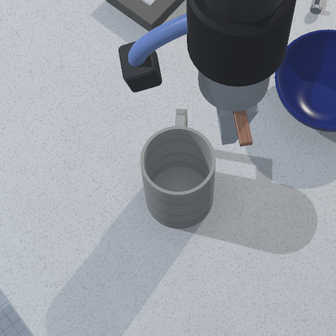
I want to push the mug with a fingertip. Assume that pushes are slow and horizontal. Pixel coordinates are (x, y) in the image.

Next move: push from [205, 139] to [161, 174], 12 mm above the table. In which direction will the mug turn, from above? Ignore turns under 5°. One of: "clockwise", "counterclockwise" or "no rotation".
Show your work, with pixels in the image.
In the image, it goes mostly left.
The center of mass is at [179, 176]. Projected to the push's height, it's at [179, 187].
The push's line passes above the center of mass.
Pushing left, above the center of mass, turns it counterclockwise.
Answer: counterclockwise
